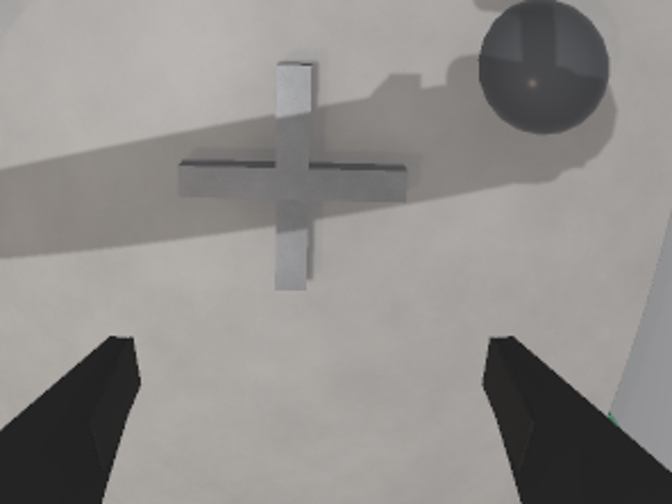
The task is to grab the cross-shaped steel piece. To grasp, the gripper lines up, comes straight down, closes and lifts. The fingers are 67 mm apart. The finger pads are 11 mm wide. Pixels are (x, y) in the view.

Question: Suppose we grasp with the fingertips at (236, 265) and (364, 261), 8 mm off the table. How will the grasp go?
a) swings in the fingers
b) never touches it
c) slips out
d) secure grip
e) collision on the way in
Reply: d
